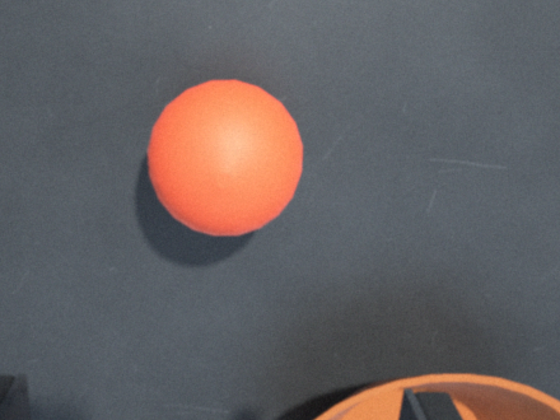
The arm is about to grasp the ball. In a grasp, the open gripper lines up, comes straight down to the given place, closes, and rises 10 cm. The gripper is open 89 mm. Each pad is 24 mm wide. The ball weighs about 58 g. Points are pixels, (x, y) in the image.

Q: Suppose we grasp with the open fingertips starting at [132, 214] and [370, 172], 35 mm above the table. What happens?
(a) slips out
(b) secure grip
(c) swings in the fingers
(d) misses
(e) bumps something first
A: b
